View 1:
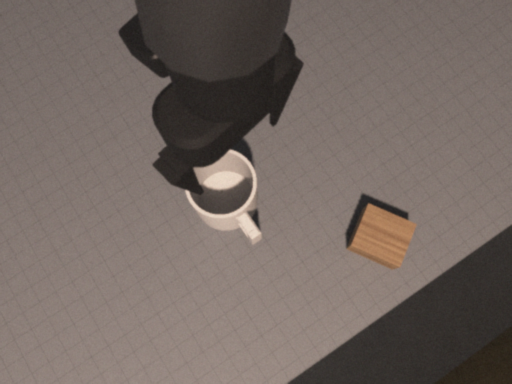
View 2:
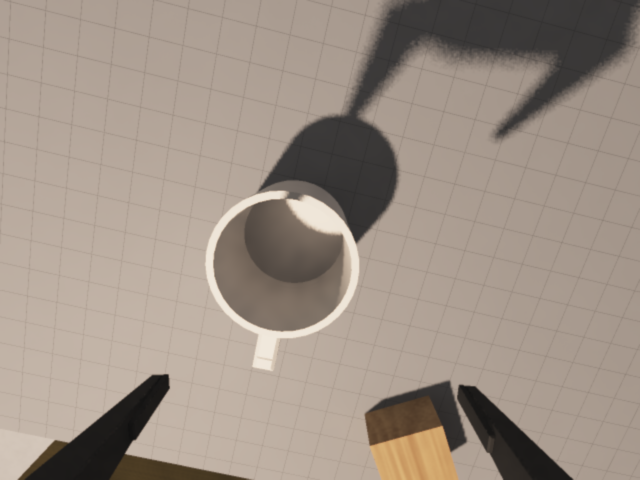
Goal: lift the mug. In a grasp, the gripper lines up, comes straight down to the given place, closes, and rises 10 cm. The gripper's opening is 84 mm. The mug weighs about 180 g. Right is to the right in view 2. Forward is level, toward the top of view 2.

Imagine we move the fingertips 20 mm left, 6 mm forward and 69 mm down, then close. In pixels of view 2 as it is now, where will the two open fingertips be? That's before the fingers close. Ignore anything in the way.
(185, 282) and (363, 288)

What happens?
The fingers miss it, and close on air.

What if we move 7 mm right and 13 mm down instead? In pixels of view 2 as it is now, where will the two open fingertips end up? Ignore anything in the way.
(206, 356) and (462, 365)

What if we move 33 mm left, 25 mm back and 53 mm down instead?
(149, 360) and (337, 367)

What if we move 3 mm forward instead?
(168, 370) and (458, 380)

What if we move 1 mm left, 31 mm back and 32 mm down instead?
(206, 401) and (417, 408)
